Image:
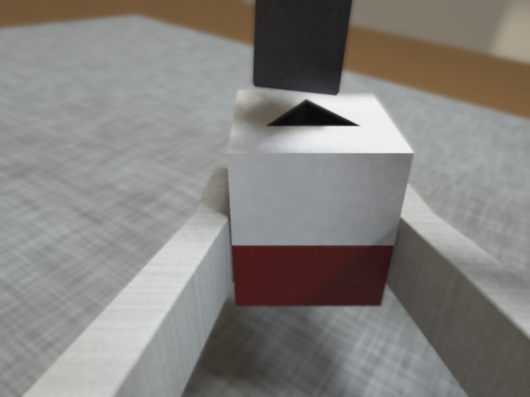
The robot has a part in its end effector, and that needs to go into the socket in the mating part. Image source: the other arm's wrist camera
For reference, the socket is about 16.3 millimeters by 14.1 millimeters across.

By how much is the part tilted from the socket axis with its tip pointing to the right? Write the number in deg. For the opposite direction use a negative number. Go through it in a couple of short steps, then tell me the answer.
Tip at (298, 84)
10 mm back along its center line: (303, 27)
If it were straight, that would be at (300, 26)
The difference has a component of 2.6 px to the right
At about 5.8 px/mm, that's 2.6 / 5.8 = 0.4 mm
Its back end leans asin(0.4 / 10) = 2° that way, so its tip points to the left
=> -2
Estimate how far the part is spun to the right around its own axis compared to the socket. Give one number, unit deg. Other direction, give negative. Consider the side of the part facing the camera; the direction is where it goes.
-11
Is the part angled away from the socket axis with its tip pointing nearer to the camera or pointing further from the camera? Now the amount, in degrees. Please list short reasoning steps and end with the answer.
Tip at (298, 84)
10 mm back along its center line: (303, 27)
If it were straight, that would be at (300, 26)
The difference has a component of 0.0 px nearer to the camera
At about 1.06 px/mm, that's 0.0 / 1.06 = 0.0 mm
Its back end leans asin(0.0 / 10) = 0° that way
=> 0°
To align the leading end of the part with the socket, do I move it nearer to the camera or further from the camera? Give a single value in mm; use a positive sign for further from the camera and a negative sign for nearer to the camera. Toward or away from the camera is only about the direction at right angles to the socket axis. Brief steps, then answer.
Tip at (298, 84), socket at (310, 116)
Gap along the axis ≈ 6.6 mm
Pushed straight in, it lands at (296, 118)
Its miss has a component of 2.5 px nearer to the camera
Scale that way ≈ 1.86 px/mm
Offset = 2.5 / 1.86 = 1.3 mm
=> 1.3
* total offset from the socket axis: 3.1 mm
